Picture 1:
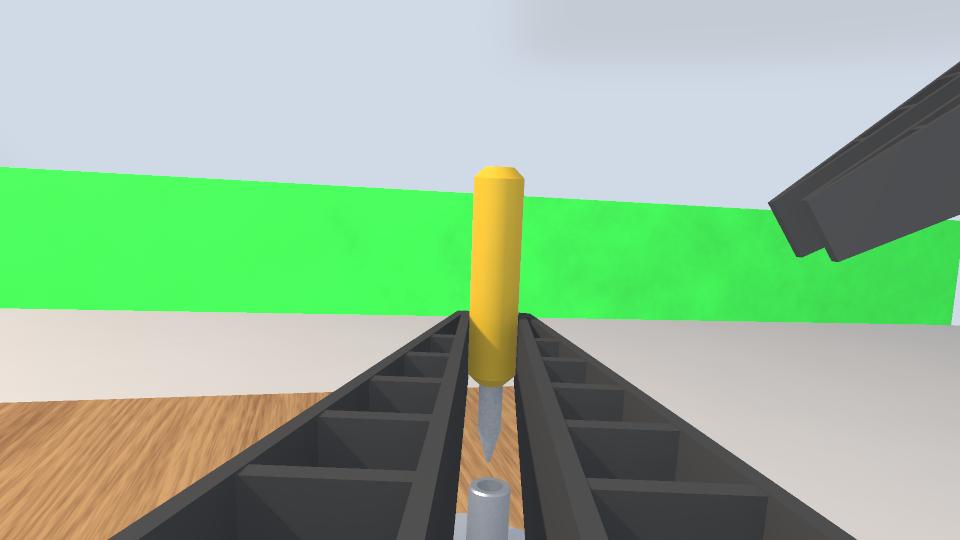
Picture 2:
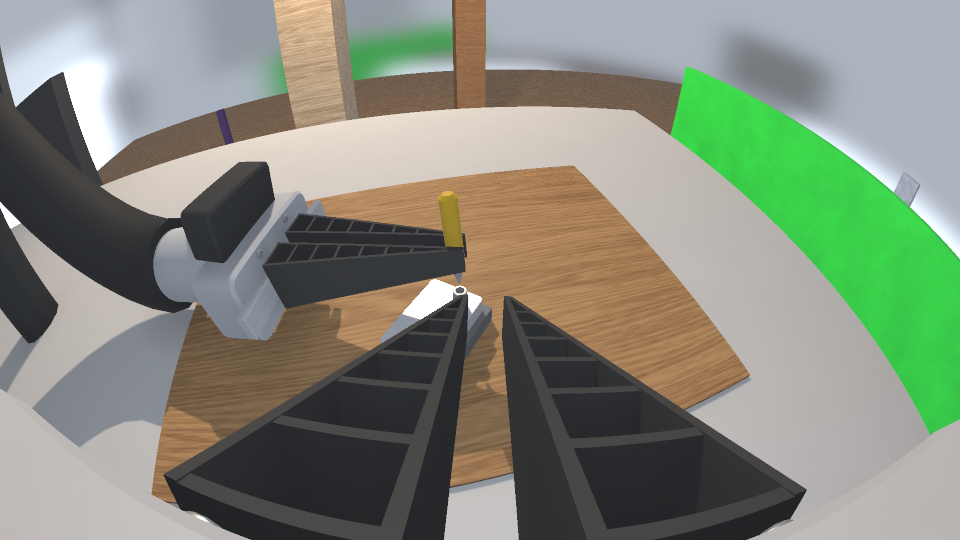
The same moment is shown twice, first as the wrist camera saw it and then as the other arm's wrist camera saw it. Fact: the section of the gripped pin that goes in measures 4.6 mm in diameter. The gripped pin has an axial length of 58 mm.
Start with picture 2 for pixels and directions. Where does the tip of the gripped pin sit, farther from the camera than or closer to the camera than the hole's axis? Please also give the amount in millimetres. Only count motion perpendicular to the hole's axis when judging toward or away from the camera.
farther, 0.6 mm
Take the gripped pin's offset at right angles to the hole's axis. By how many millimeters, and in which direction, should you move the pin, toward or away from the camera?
0.6 mm toward the camera
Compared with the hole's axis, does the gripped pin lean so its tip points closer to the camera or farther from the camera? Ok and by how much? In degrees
closer, 1.3°
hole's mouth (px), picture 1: (489,485)
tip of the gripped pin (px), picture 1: (488,461)
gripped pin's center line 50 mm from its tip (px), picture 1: (498,211)
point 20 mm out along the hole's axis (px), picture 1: (495,388)
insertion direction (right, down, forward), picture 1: [-0.05, 0.99, 0.10]
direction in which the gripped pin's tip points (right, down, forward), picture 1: [-0.04, 0.98, 0.17]
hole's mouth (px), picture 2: (459,290)
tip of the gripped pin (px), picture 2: (459,283)
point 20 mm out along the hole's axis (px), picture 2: (458,264)
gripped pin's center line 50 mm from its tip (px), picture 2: (449,208)
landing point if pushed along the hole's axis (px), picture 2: (459,289)
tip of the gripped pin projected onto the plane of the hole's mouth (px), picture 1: (486,485)
